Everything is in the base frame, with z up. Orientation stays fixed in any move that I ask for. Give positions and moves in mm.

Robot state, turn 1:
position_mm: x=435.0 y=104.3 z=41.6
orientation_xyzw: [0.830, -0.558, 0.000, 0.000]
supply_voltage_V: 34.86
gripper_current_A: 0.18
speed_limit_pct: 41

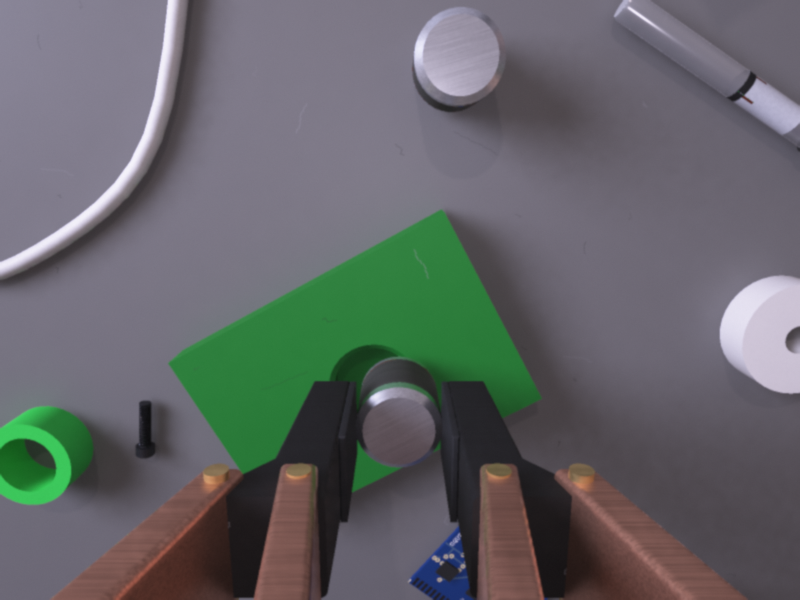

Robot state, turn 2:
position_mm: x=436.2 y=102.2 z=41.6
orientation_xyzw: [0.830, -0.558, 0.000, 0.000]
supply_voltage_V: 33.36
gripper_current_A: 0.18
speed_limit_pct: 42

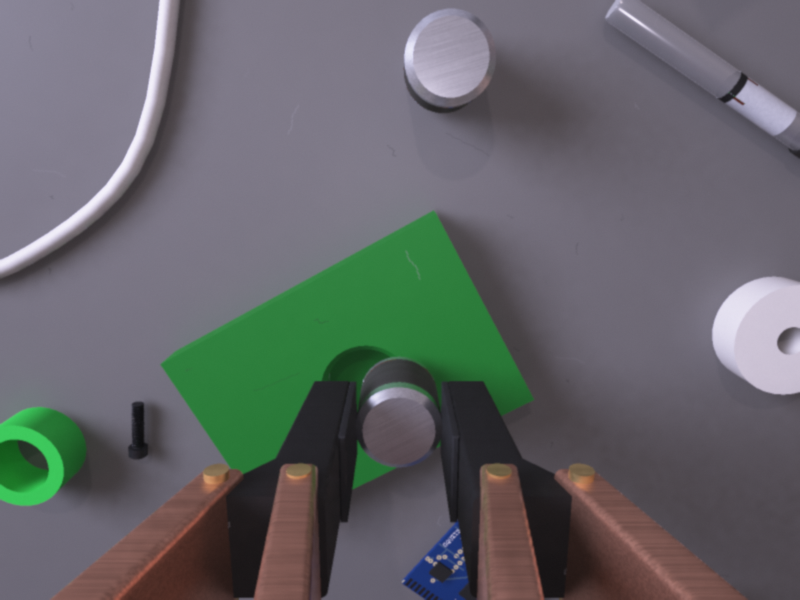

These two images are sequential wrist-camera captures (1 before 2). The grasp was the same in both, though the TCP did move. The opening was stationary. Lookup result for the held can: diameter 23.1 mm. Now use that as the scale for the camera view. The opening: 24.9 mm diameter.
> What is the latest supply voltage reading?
33.36 V
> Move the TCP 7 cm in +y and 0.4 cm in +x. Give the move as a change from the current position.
x=4.0 y=70.0 z=0.0
